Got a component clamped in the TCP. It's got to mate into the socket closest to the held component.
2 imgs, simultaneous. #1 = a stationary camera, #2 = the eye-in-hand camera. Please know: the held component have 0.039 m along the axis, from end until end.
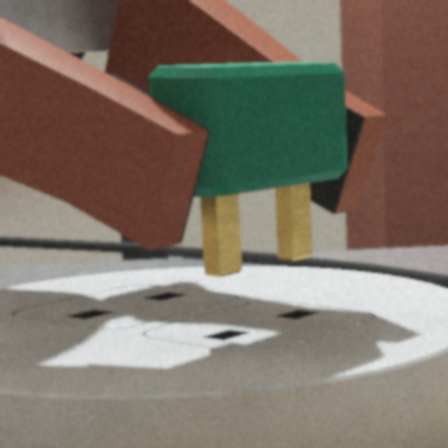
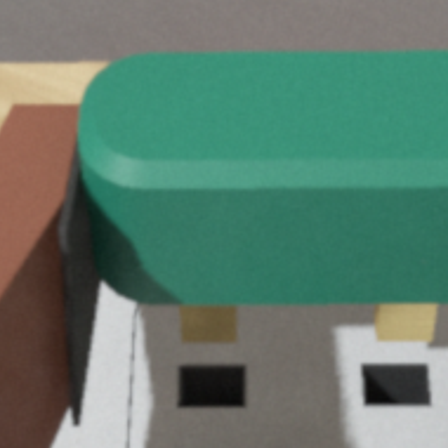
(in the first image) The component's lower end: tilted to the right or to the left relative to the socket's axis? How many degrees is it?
0 degrees

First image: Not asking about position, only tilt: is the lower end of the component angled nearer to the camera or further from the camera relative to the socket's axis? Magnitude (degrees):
0 degrees

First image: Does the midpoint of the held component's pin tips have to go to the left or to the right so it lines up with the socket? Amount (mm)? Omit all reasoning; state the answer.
0.0 mm

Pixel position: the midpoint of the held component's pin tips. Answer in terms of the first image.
x=260, y=266

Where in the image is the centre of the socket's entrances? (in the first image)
x=263, y=324

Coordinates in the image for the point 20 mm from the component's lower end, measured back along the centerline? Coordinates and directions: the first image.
x=256, y=165

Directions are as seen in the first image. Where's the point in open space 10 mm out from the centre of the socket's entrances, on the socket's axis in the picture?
x=260, y=275

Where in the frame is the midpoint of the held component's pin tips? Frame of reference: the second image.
x=306, y=330

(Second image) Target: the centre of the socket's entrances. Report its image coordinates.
x=304, y=385

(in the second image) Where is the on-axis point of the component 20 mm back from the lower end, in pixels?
x=310, y=225

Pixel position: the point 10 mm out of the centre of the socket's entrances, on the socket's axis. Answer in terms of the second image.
x=305, y=339

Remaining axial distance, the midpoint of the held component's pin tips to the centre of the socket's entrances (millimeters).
11.9 mm

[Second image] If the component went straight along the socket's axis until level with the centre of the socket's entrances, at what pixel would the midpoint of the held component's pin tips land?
x=304, y=385

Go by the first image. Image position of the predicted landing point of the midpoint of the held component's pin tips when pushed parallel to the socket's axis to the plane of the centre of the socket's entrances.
x=263, y=324

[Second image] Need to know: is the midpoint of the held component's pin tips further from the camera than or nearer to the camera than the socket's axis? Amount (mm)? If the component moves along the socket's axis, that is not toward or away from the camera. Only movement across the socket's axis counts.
0.1 mm further
